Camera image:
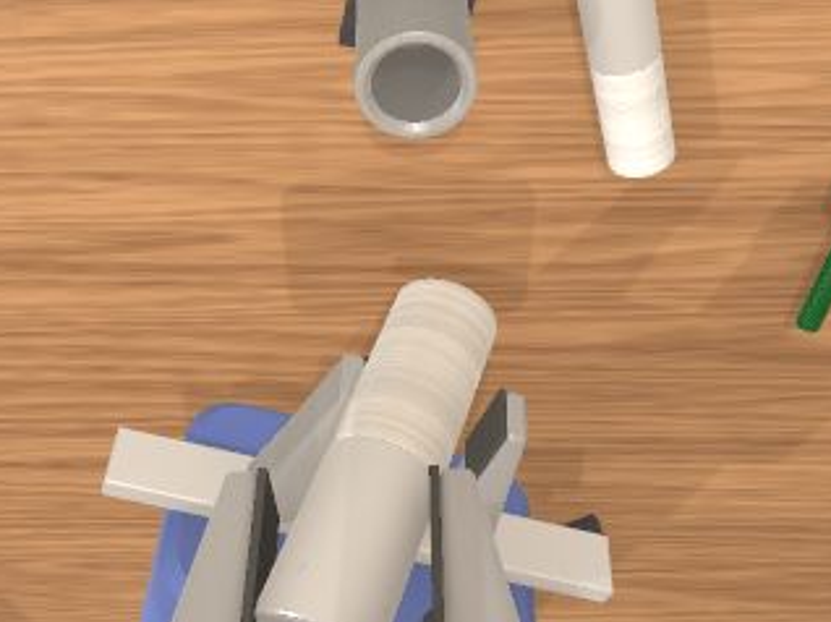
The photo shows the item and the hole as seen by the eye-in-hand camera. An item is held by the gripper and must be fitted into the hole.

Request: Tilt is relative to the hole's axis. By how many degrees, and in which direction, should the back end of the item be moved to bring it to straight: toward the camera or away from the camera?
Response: 3°, toward the camera

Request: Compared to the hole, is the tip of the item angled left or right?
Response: Right.

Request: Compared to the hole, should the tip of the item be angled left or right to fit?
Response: Left.

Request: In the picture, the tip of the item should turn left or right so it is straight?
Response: left

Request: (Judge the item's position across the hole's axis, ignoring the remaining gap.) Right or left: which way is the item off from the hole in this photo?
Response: It's off to the right.

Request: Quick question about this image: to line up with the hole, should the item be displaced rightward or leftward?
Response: It should be displaced leftward.

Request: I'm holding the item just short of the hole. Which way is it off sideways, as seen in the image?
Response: Right.
